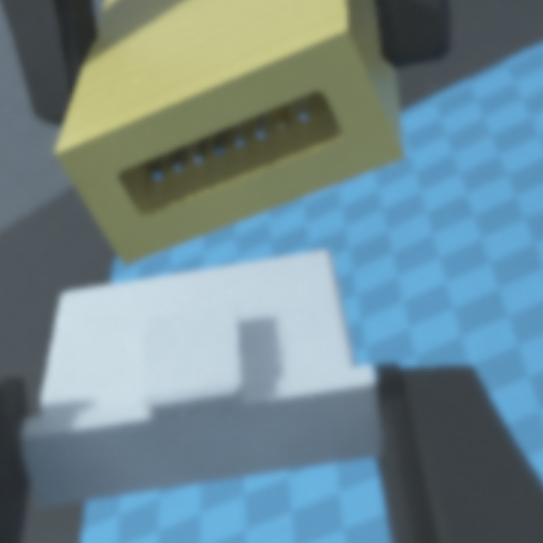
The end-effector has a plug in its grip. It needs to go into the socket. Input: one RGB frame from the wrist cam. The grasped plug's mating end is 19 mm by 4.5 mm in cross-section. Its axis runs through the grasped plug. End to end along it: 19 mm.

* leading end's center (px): [200, 297]
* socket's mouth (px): [228, 156]
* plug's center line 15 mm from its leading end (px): [202, 413]
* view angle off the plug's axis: 28 deg
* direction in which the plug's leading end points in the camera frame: [-0.02, -0.49, 0.87]
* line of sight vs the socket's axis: 29 deg
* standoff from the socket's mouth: 23.5 mm
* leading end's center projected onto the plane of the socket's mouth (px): [219, 138]
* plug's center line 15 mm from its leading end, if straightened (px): [183, 439]
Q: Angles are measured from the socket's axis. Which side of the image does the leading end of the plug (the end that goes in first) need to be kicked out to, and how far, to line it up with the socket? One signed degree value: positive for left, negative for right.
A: -4°
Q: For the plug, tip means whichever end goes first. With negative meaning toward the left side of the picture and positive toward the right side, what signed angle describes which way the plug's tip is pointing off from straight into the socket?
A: -4°
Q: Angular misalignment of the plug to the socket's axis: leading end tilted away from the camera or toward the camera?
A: away
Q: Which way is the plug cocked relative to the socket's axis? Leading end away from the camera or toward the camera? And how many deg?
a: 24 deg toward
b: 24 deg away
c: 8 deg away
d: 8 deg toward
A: c
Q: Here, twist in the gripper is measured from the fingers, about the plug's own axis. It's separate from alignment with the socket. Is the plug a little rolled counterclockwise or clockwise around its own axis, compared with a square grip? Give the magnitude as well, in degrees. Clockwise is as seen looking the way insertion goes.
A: counterclockwise, 8 deg
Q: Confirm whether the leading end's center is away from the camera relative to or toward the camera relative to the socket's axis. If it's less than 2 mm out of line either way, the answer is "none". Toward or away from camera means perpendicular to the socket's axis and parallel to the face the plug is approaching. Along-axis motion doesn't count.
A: none
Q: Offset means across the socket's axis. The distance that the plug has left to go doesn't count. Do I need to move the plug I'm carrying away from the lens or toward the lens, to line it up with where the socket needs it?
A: I need to move it away from the lens.
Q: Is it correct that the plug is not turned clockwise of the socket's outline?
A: No
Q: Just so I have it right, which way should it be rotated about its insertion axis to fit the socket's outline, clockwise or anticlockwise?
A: Anticlockwise
